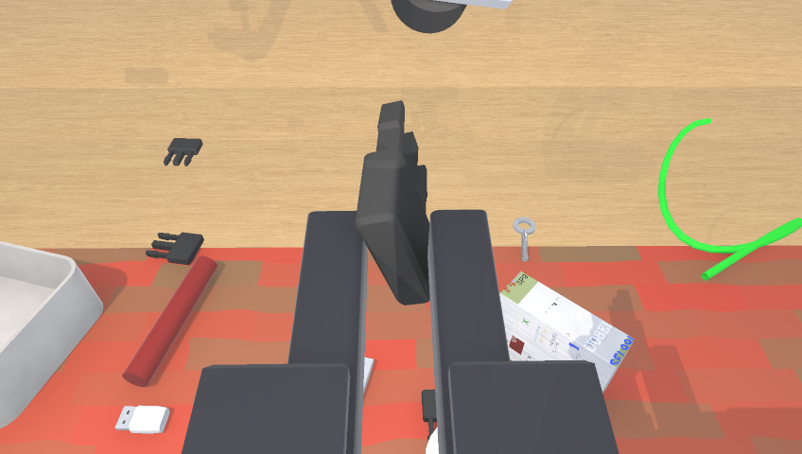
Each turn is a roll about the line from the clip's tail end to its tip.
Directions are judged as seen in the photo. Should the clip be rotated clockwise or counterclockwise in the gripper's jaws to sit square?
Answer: clockwise
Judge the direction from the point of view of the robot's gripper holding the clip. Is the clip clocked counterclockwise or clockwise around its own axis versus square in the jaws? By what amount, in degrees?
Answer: 17° counterclockwise
